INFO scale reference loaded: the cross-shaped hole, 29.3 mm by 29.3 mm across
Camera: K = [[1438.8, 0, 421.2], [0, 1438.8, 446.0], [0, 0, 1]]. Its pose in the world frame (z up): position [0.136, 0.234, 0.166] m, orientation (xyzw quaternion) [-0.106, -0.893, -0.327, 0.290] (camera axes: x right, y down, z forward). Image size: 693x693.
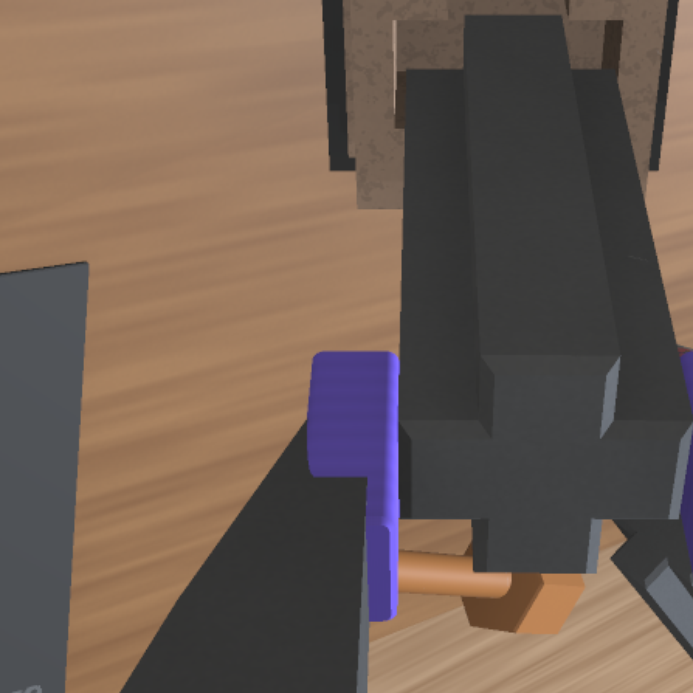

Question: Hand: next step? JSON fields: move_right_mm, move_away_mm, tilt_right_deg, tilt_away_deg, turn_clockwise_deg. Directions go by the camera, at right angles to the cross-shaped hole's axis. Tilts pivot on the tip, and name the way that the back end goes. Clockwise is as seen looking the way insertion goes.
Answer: {"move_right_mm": 0.1, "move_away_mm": -1.0, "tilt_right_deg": 0, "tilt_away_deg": 0, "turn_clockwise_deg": 0}
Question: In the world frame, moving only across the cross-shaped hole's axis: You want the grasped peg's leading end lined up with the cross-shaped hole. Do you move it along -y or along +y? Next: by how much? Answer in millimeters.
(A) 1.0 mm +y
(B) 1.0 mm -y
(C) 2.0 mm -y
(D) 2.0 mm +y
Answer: B
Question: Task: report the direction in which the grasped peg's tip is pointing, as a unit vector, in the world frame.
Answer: [-0.59, 0.00, -0.81]
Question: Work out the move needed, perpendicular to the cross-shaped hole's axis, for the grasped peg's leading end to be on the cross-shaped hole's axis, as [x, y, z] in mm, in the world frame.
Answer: [0.0, -1.0, 0.0]
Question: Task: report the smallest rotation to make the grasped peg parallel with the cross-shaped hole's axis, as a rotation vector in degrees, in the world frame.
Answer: [0, 0, 0]
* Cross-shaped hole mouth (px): [505, 76]
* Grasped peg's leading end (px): [508, 108]
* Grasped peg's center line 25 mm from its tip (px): [517, 209]
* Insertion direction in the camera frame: [0.00, -0.65, 0.76]
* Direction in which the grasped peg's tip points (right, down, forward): [0.00, -0.64, 0.77]
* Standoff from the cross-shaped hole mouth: 7.1 mm
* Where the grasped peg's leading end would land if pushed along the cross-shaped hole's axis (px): [505, 82]
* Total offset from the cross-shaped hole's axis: 1.0 mm
